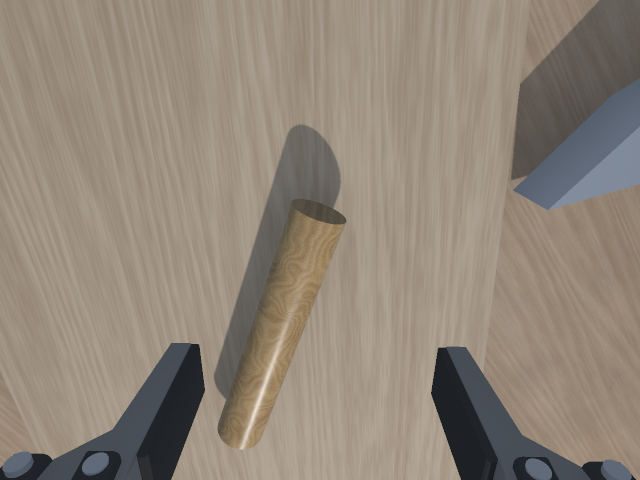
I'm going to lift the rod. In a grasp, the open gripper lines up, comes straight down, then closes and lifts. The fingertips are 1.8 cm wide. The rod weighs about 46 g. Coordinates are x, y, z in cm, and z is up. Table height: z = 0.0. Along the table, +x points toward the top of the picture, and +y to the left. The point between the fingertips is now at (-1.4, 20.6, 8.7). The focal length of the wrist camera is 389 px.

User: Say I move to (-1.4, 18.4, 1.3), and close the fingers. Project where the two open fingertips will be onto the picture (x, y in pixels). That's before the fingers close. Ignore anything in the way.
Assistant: (293, 262) and (440, 264)

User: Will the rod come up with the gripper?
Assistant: No.

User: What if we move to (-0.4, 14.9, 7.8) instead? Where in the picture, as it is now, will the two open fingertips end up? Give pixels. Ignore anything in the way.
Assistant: (387, 323) and (610, 326)

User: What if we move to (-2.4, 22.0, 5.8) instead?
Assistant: (191, 337) and (374, 339)

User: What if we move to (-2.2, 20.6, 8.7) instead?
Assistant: (205, 389) and (430, 392)

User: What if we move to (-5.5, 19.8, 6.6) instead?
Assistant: (250, 414) and (429, 417)
